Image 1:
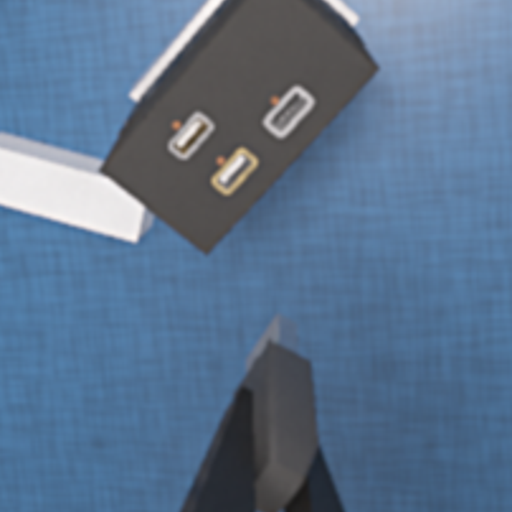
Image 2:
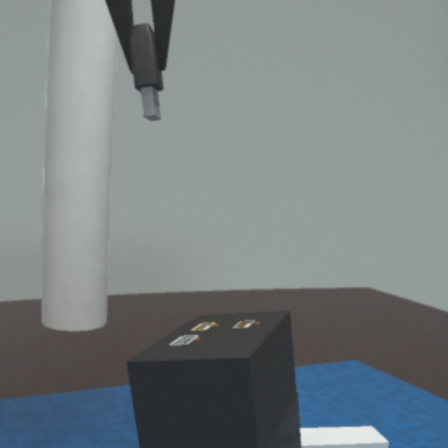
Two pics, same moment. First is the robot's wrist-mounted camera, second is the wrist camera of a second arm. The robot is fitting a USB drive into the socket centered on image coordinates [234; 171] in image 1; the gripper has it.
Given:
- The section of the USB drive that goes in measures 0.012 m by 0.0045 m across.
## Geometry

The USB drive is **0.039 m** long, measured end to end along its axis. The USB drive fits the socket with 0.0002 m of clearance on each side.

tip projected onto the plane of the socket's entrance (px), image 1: [267, 183]

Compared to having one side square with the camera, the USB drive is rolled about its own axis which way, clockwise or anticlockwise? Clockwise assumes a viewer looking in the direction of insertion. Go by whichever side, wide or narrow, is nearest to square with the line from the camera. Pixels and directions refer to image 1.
clockwise

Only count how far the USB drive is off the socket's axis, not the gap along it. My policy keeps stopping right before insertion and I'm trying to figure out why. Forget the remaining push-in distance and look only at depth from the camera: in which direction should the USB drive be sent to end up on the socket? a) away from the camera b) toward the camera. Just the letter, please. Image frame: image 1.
b
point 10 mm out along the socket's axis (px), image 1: [233, 183]
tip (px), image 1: [271, 341]

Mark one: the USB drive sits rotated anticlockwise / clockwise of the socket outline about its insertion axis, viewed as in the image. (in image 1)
anticlockwise

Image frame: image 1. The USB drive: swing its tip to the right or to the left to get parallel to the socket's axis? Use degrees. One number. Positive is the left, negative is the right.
1
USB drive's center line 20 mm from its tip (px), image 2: [147, 70]
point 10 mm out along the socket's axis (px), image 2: [201, 301]
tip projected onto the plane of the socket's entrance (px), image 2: [177, 329]

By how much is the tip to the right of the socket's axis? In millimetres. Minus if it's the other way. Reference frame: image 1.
10.0

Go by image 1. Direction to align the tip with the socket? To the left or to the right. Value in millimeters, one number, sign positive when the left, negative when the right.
10.0
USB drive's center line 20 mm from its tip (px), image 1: [272, 407]
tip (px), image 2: [152, 118]
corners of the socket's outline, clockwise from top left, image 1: [241, 151], [254, 161], [227, 191], [214, 181]
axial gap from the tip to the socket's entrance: 84.5 mm
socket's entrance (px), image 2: [203, 326]

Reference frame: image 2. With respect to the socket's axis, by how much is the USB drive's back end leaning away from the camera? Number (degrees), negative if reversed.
0
